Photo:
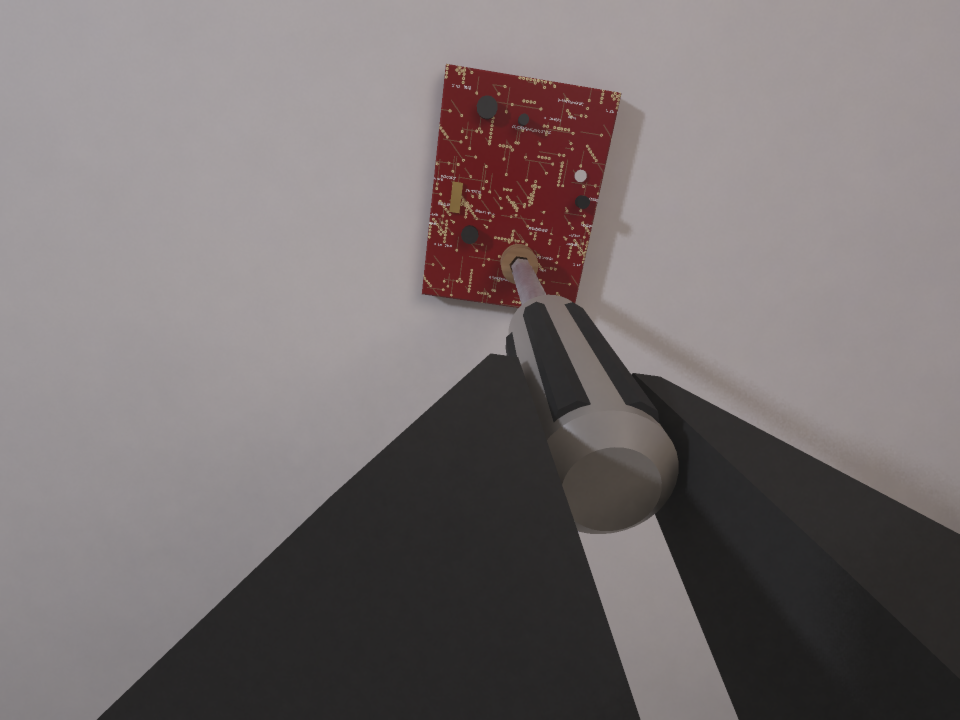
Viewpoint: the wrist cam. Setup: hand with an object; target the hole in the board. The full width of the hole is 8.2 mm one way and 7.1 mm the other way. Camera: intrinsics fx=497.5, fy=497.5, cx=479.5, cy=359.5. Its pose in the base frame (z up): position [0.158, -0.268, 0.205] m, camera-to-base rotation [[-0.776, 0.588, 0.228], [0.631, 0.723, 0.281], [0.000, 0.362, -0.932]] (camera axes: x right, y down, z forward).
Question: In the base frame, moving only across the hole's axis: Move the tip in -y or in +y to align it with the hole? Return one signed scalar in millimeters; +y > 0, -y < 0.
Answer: 0

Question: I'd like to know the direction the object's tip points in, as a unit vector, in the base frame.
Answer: [0.00, 0.00, -1.00]
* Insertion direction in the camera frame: [0.00, -0.36, 0.93]

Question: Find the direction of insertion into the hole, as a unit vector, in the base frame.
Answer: [0.00, 0.00, -1.00]

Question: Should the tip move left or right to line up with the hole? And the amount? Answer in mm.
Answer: 0 mm
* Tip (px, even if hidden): (520, 267)
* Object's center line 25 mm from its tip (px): (526, 282)

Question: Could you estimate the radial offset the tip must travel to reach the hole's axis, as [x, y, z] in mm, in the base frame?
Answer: [0.2, 0.2, 0.0]

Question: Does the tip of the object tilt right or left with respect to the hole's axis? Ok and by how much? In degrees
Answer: 0 degrees
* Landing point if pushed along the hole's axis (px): (520, 265)
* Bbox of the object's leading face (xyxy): [512, 259, 529, 275]

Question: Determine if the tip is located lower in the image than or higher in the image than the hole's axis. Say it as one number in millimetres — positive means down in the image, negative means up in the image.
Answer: 0

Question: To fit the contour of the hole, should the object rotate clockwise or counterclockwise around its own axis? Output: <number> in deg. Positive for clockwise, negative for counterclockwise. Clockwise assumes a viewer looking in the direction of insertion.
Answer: 0

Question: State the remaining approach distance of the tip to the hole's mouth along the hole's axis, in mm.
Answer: Can't tell exactly from nearly end-on: about 0 to 12 mm. A look from the side would settle it.
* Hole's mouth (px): (519, 266)
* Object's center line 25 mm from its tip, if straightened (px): (526, 282)
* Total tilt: 0 degrees
